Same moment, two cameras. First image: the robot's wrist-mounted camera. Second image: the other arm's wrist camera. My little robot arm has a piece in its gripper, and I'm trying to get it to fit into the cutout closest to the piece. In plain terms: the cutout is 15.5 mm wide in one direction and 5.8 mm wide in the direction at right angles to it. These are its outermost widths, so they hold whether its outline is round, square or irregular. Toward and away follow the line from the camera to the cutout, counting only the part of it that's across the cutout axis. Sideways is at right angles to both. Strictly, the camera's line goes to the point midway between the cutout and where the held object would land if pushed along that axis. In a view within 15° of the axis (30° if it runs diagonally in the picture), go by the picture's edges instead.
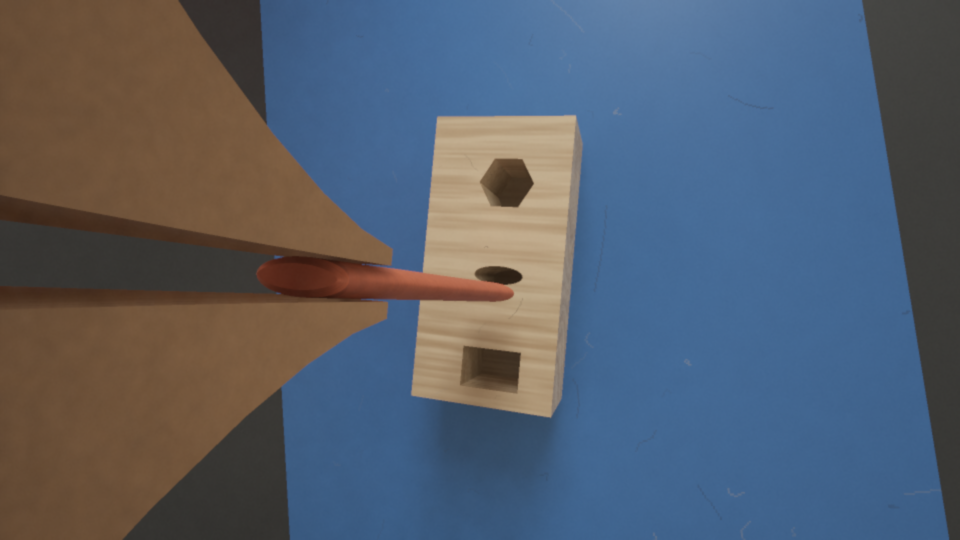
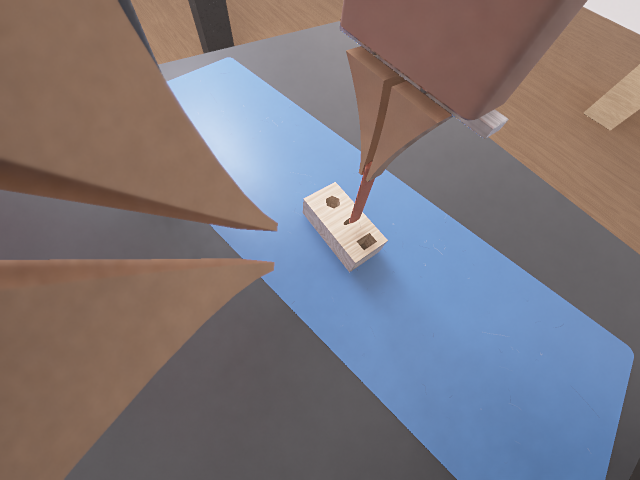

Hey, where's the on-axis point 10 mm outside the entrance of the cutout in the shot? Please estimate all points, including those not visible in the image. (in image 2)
(351, 216)
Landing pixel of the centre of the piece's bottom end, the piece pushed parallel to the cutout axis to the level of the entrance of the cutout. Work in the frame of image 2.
(352, 224)
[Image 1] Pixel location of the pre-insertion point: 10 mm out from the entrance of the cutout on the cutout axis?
(490, 273)
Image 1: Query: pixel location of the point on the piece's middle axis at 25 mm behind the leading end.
(457, 289)
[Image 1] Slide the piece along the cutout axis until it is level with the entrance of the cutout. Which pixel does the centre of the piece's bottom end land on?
(497, 292)
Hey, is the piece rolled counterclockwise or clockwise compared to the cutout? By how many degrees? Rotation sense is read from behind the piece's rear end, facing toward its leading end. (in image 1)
1 deg counterclockwise
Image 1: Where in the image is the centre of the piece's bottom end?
(489, 292)
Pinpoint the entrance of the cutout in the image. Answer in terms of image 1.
(498, 275)
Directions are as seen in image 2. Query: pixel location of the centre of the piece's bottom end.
(354, 219)
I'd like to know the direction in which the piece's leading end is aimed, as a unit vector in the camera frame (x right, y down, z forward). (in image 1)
[0.33, 0.07, 0.94]
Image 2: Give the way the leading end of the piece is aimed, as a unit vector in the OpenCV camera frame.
[-0.04, 0.42, 0.91]
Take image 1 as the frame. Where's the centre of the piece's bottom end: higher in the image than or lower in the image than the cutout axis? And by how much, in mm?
5.3 mm lower
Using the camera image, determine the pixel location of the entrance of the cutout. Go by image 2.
(349, 221)
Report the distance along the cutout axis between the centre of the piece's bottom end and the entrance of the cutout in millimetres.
10.0 mm
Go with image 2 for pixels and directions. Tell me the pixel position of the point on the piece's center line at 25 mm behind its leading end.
(359, 206)
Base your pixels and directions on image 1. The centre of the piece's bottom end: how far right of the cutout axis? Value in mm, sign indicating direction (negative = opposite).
-0.1
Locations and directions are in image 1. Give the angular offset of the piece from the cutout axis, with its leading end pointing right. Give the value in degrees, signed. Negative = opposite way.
4
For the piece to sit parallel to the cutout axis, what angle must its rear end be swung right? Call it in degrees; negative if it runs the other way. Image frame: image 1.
4
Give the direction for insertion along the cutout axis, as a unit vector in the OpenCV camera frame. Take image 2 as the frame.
[-0.09, 0.45, 0.89]
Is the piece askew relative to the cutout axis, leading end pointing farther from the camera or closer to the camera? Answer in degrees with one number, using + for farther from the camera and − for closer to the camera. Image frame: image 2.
3
